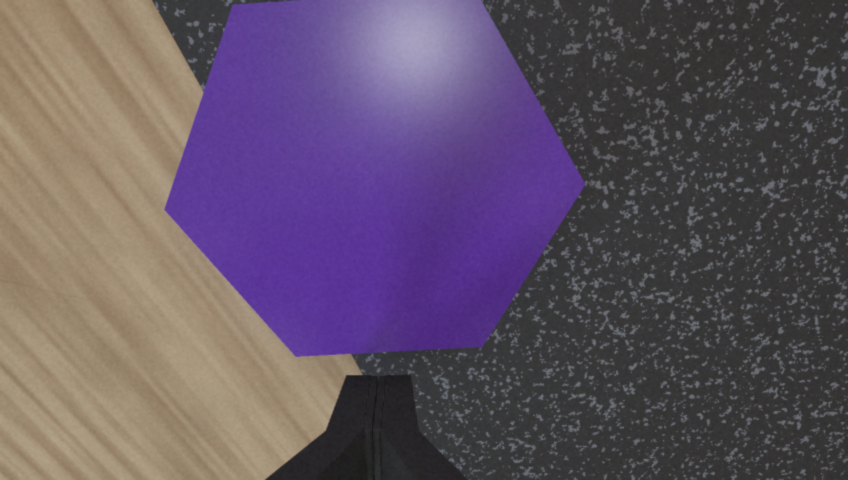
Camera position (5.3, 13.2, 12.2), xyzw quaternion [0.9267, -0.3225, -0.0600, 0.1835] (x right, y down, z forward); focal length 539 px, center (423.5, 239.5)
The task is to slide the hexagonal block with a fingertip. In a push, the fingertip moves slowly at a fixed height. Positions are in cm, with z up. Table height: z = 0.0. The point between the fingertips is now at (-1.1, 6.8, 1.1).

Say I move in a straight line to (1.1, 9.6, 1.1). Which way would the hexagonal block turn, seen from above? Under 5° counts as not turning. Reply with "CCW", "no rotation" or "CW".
no rotation
